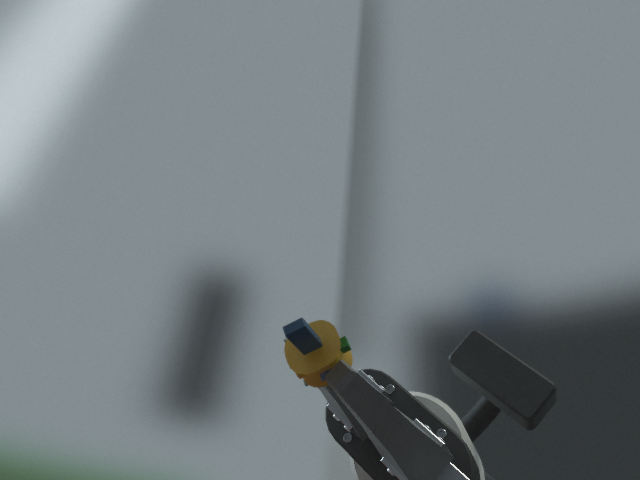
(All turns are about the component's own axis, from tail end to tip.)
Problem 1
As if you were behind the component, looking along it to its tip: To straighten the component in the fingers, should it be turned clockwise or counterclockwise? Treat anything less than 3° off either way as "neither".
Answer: Clockwise
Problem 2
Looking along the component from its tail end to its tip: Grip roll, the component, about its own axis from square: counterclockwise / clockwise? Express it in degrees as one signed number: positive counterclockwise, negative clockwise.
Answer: +25
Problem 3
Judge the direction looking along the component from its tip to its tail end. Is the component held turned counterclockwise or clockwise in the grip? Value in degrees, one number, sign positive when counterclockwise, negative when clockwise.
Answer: -25
